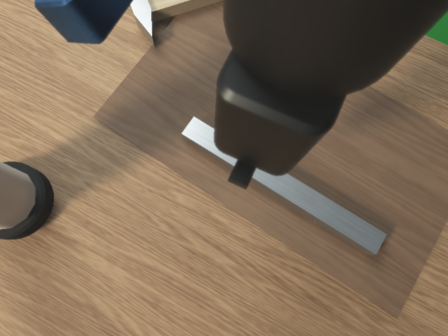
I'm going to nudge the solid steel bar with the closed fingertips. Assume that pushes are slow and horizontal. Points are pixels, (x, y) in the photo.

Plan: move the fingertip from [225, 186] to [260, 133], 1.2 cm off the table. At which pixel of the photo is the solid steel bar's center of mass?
[278, 183]

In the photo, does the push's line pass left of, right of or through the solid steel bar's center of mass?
Left of it

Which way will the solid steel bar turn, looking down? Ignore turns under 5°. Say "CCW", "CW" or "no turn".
CW
